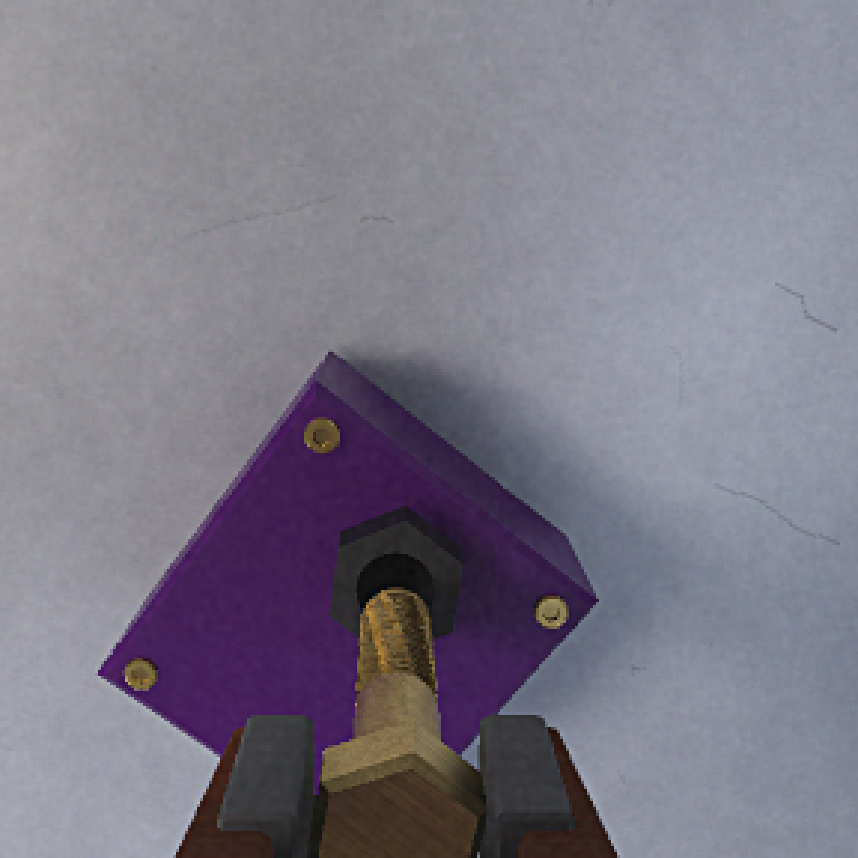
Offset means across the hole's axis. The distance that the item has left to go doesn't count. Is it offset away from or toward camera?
Away
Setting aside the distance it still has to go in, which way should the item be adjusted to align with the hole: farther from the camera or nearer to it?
Nearer
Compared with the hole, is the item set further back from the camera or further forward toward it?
Further back
